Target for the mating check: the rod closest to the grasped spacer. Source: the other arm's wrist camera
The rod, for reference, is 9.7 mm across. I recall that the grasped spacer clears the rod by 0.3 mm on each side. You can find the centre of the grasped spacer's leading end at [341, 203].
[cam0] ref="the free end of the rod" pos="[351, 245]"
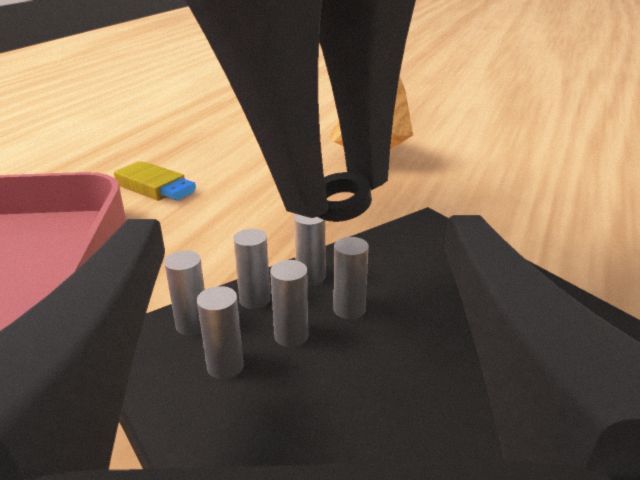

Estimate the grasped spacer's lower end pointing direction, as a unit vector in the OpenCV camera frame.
[0.18, 0.76, 0.63]

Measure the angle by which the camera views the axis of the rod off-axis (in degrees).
58

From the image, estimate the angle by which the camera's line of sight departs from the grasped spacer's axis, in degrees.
54

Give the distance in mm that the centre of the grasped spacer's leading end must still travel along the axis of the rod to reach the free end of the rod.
11.8 mm

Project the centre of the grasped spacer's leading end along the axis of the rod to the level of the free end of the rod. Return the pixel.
[341, 239]

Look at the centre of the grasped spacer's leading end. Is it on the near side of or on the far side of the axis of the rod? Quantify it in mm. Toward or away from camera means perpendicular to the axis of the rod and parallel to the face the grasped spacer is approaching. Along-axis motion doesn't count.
2.9 mm to the far side

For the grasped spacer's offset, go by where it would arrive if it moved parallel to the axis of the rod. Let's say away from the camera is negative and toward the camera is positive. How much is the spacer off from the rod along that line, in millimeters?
-2.9 mm

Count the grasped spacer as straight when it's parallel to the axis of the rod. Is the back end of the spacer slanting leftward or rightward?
It slants leftward.

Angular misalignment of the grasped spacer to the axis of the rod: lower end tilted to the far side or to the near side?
far side

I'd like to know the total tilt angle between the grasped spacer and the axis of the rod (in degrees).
13

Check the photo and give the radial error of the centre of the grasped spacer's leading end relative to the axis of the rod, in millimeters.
4.2
